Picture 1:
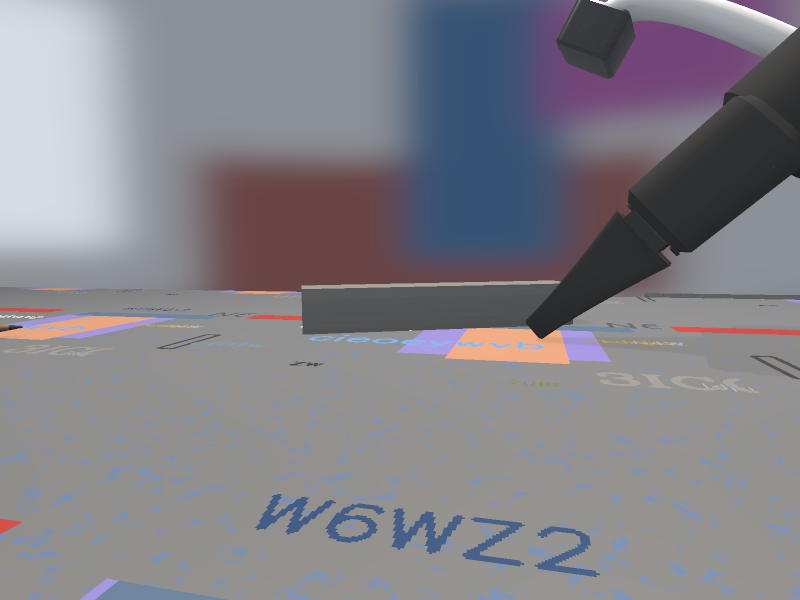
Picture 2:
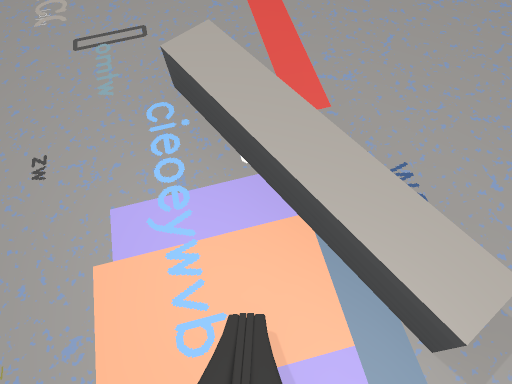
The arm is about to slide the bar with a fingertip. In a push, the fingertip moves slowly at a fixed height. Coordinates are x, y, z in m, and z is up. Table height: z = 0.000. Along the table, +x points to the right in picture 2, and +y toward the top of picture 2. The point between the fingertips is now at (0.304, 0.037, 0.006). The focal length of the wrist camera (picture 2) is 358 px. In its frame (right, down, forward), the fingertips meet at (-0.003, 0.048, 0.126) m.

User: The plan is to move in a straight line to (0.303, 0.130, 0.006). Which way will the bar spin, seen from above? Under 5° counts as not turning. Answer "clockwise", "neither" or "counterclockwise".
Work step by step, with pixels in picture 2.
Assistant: The push goes from (247, 327) to (246, 121).
In picture 2, it goes mostly up.
The center of mass is at (301, 157). Projected to the push's height, it's at (300, 167).
The push's line passes left of the center of mass.
Pushing up, left of the center of mass, turns it clockwise.
Answer: clockwise
